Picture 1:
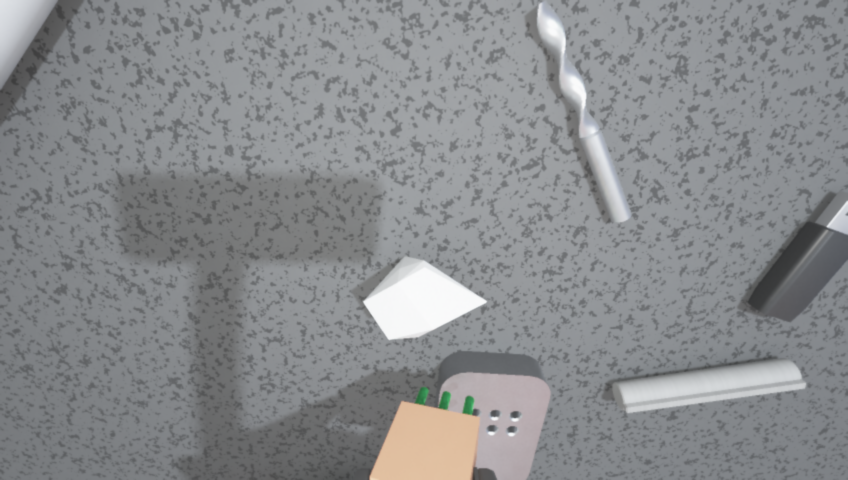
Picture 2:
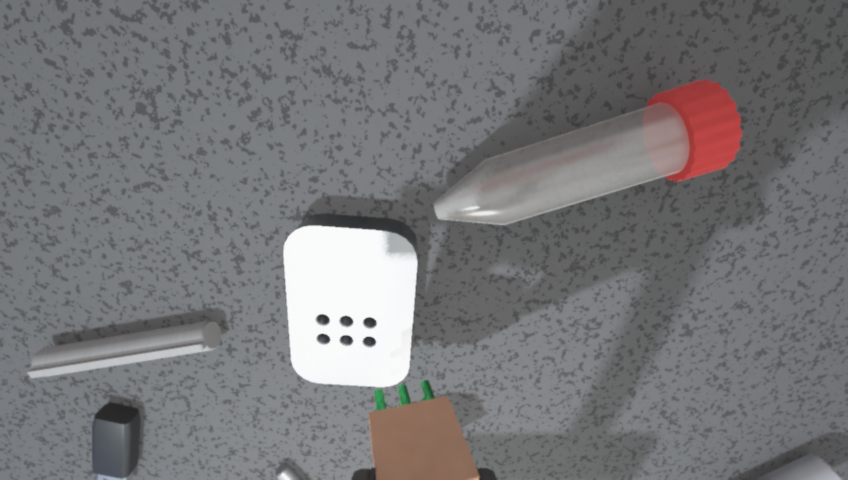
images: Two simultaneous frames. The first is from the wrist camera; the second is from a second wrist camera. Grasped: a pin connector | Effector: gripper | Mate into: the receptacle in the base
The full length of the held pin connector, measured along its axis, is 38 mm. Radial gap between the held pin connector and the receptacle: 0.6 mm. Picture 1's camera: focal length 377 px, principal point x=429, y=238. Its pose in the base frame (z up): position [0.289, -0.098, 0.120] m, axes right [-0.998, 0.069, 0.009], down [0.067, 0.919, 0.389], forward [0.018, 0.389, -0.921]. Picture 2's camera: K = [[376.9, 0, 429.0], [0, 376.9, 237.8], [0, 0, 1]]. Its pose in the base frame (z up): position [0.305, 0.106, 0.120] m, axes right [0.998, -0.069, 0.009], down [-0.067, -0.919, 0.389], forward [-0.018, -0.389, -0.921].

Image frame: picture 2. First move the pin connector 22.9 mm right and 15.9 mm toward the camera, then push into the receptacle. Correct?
Not yet. That move goes the wrong way. Swing the pin connector's rear end 15° left, pivoting on its leading end. Roll it 4° clockwise, as seen from its rear end. Move the pin connector 22.9 mm left and 15.9 mm toward the camera. Then push it straight in.
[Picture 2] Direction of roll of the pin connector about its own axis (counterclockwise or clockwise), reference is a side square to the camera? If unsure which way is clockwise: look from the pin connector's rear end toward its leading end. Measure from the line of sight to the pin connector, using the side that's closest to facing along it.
Clockwise
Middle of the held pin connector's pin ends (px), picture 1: x=446, y=403
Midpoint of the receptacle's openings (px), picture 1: x=493, y=422
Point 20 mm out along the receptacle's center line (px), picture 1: x=503, y=471
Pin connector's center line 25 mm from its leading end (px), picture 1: x=428, y=468
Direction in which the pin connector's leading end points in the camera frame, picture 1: [0.24, -0.35, 0.91]
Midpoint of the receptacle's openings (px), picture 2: x=346, y=331
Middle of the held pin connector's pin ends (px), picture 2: x=402, y=396
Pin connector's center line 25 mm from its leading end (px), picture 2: x=419, y=464
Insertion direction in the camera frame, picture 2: [-0.01, -0.39, 0.92]
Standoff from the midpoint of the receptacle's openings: 9.7 mm
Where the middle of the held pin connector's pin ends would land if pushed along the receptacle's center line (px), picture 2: x=403, y=376
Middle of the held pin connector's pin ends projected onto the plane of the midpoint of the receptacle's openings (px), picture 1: x=445, y=383
